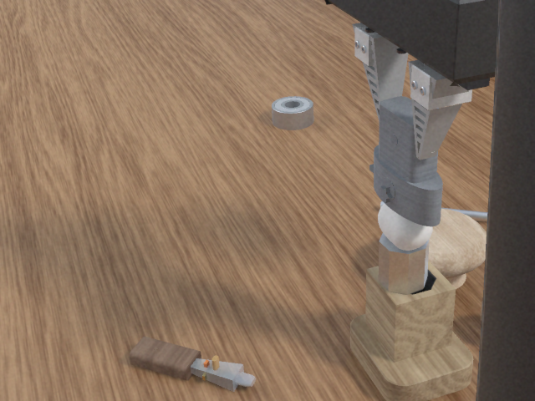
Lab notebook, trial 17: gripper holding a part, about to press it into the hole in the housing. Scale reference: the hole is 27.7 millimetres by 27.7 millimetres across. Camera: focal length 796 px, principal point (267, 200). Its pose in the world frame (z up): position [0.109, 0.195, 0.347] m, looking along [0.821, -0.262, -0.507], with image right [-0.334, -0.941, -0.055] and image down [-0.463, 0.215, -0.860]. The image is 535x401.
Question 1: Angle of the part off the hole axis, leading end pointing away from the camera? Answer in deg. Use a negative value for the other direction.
1

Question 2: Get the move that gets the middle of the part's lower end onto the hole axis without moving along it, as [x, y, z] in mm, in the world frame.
[0.4, -5.0, 0.0]

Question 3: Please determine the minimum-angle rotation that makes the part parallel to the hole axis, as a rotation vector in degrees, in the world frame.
[1, 1, 0]

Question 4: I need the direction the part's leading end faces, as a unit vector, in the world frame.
[0.01, -0.01, -1.00]

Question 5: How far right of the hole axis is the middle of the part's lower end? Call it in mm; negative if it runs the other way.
-4

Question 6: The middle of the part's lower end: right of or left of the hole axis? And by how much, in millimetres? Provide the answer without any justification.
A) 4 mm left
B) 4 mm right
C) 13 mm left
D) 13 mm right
A

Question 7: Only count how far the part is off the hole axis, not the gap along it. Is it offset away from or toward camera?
Toward

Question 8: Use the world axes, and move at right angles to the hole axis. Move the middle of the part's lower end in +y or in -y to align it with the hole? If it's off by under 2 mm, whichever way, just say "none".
-y

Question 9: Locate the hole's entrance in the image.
(410, 278)

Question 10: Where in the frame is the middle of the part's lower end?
(402, 280)

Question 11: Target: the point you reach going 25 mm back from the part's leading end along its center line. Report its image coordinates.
(404, 246)

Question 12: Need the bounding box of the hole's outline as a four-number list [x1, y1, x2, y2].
[385, 264, 434, 293]

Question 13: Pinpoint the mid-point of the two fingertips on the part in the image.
(406, 140)

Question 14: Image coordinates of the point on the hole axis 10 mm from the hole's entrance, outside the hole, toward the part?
(410, 265)

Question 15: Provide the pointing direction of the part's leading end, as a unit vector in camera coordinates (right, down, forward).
[0.06, 0.85, 0.52]

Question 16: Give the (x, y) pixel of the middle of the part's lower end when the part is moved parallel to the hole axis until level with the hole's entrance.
(402, 281)

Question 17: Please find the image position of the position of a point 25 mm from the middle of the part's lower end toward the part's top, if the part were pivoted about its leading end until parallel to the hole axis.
(404, 245)
